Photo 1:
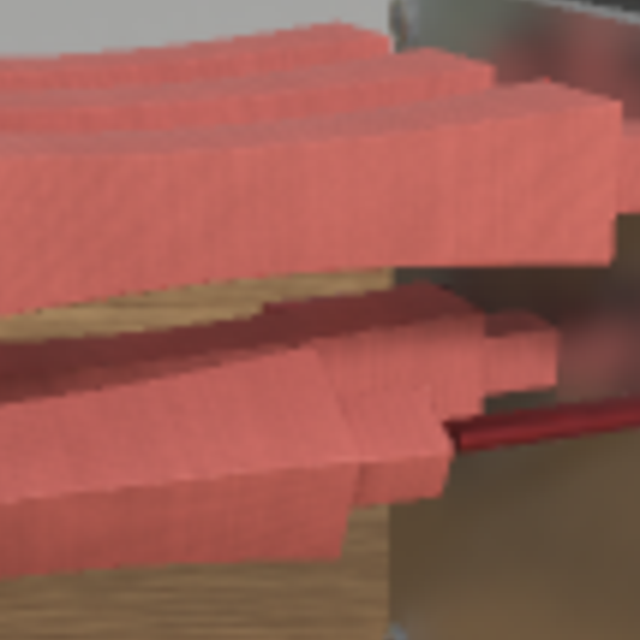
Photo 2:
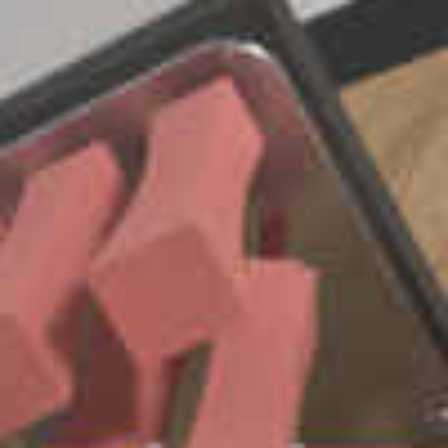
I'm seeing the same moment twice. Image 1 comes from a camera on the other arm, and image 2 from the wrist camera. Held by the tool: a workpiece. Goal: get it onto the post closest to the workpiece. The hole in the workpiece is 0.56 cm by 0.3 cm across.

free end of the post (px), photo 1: (450, 437)
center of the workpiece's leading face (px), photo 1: (433, 440)
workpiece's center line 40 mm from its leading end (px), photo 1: (38, 488)
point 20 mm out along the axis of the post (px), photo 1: (264, 463)
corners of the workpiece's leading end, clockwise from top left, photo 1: (425, 382), (455, 450), (441, 498), (412, 431)
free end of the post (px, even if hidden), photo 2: (272, 271)
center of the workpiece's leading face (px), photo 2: (272, 276)
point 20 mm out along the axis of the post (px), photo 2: (269, 323)
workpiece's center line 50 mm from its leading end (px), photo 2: (245, 442)
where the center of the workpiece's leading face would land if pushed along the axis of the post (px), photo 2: (272, 272)
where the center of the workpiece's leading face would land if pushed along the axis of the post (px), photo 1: (450, 438)
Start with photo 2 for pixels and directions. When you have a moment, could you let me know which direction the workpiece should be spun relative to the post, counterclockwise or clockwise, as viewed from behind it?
Counterclockwise
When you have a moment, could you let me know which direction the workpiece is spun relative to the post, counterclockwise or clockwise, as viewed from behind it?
Clockwise
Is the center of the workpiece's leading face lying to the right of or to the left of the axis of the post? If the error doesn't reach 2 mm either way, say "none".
none
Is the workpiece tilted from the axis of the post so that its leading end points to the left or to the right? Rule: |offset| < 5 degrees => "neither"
neither
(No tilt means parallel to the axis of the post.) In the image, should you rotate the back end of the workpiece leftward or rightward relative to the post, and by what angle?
Rightward, 3°
